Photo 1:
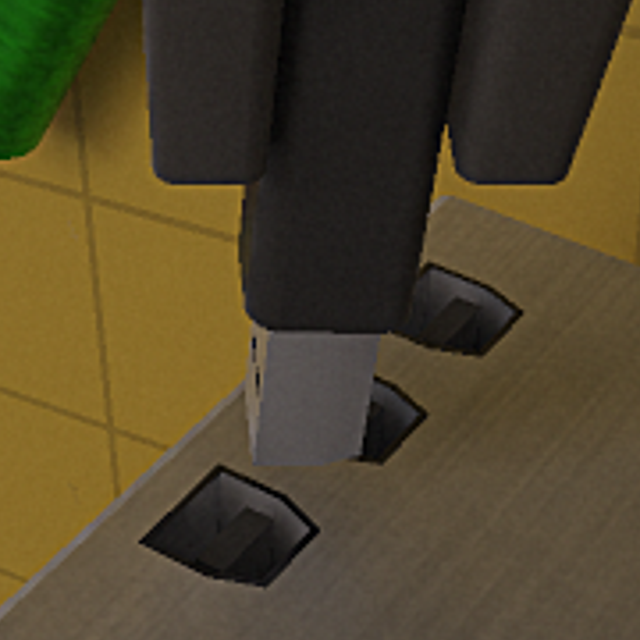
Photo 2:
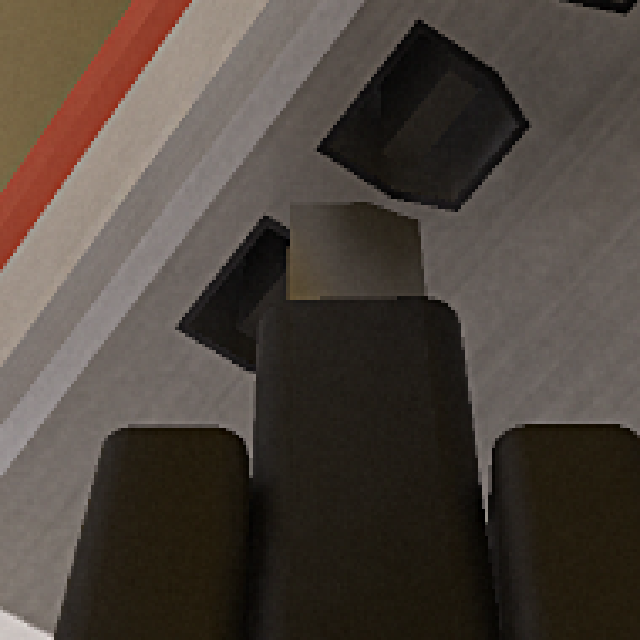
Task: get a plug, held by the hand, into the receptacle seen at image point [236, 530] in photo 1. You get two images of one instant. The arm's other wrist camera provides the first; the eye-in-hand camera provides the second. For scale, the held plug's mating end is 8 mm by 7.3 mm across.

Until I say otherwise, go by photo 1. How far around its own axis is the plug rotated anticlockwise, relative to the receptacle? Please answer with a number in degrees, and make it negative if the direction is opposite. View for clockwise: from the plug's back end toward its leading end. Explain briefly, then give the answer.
Across its leading end, its midline runs from (248, 428) to (355, 430)
Matched to the receptacle, that would run from (256, 408) to (348, 451)
So it's rolled about 37° anticlockwise
Answer: 37
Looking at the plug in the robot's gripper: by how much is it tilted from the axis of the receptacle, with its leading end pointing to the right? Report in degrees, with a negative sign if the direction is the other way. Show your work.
Leading end at (301, 429)
30 mm back along its center line: (356, 35)
If it were straight, that would be at (347, 34)
The difference has a component of 9.3 px to the right
At about 17.44 px/mm, that's 9.3 / 17.44 = 0.5 mm
Its back end leans asin(0.5 / 30) = 1° that way, so its leading end points to the left
Answer: -1
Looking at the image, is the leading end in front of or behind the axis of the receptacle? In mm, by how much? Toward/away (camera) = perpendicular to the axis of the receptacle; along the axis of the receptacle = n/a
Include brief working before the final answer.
Photo 1: leading end at (301, 429), receptacle at (236, 530)
Photo 2: leading end at (354, 262), receptacle at (280, 309)
Let g be the gap along the axis, d the offset away from photo 1's camera, and s the offset to the right in photo 1
s ≈ 3.7 mm
In photo 1 it looks 7.2 mm out along the axis: 0.73 g + 0.68 d - 0.01 s = 7.2
In photo 2 it looks -3.0 mm out along the axis: 0.52 g - 0.85 d + 0.05 s = -3.0
Solving: g = 4.1 mm, d = 6.3 mm
Answer: behind, 6.3 mm
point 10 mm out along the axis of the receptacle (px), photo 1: (246, 416)
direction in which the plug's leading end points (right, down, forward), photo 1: [-0.02, 0.74, 0.67]
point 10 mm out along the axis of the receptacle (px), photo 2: (275, 401)
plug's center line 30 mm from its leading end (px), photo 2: (368, 599)
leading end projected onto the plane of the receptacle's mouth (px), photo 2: (354, 227)
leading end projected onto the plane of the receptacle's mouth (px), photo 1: (296, 474)
